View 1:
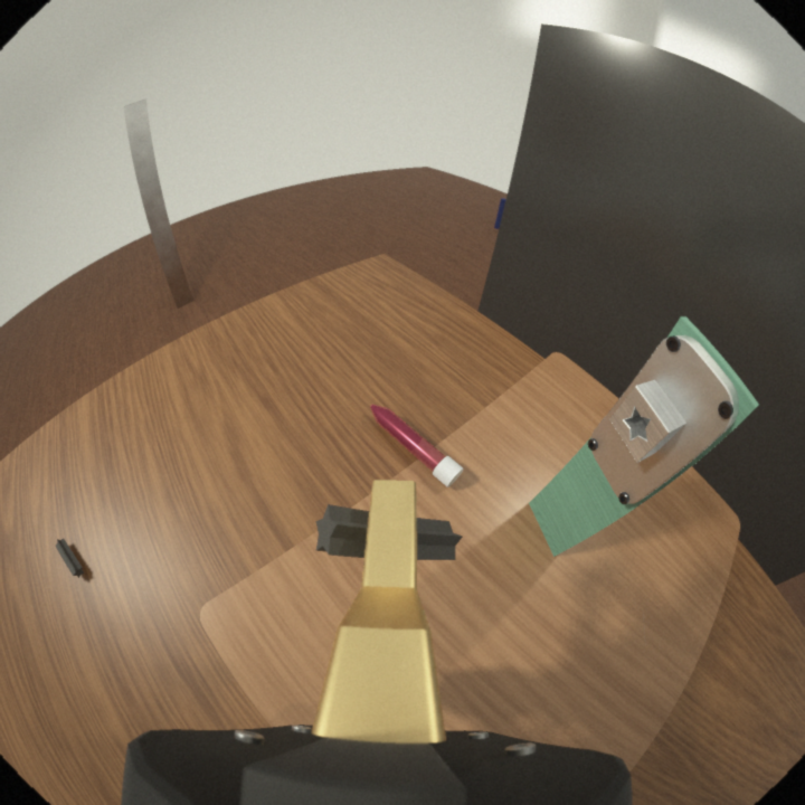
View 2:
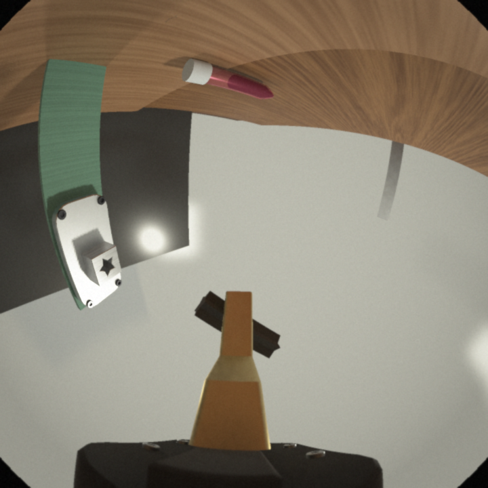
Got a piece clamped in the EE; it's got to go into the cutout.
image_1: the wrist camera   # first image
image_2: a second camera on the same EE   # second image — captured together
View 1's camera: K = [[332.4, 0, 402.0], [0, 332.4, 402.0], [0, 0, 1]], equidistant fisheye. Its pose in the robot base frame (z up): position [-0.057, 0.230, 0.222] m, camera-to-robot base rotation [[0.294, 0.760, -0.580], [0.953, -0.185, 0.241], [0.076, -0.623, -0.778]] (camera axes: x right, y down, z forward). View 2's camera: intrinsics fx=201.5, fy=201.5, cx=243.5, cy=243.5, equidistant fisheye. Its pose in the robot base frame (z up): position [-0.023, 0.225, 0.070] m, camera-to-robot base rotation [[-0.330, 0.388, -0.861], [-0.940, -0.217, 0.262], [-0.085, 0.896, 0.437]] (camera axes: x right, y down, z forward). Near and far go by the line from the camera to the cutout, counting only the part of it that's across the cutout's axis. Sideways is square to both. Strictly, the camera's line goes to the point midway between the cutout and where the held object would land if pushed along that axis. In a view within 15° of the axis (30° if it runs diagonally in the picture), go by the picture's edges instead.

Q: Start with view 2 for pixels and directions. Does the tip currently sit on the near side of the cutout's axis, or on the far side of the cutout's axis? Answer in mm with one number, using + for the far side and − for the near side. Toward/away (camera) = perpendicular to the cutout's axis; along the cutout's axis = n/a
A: -17.6
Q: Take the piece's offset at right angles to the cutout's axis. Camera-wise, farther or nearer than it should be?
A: Nearer
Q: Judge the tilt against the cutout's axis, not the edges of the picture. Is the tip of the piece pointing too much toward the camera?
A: Yes
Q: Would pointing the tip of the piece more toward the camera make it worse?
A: Yes
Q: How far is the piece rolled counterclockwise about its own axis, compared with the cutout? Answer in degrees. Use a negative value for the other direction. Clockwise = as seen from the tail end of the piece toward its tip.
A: 13
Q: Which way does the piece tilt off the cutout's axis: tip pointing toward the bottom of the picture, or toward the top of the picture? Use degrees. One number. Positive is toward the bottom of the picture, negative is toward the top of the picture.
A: -14
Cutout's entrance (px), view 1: (637, 425)
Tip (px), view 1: (447, 542)
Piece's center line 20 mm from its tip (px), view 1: (391, 538)
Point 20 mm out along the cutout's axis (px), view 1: (605, 438)
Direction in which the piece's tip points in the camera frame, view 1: [0.80, 0.30, 0.53]
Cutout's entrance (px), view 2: (107, 266)
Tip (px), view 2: (201, 303)
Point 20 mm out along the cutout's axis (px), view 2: (125, 275)
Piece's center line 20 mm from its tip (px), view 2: (240, 327)
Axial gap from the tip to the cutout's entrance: 82.6 mm
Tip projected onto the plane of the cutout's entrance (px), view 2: (90, 253)
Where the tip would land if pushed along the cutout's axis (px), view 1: (630, 465)
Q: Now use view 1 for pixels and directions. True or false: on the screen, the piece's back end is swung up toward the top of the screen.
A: True
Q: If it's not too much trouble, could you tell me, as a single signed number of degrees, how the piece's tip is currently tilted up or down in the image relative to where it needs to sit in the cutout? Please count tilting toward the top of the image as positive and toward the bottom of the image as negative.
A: -17°
